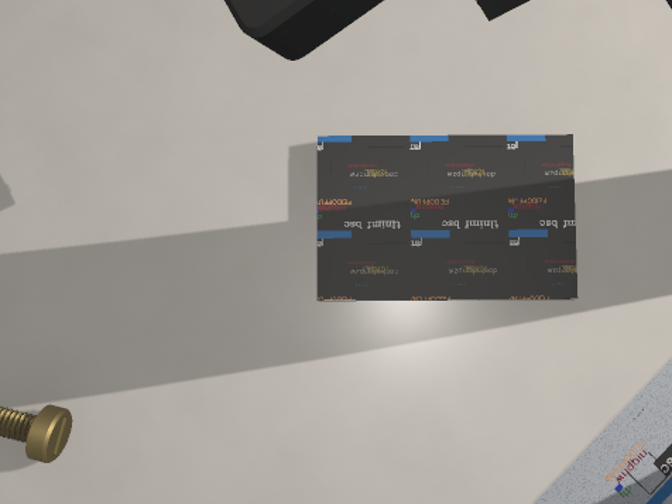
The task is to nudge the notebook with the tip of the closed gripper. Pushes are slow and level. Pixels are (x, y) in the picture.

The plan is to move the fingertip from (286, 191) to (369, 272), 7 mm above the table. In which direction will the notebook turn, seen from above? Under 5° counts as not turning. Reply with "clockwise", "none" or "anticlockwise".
anticlockwise
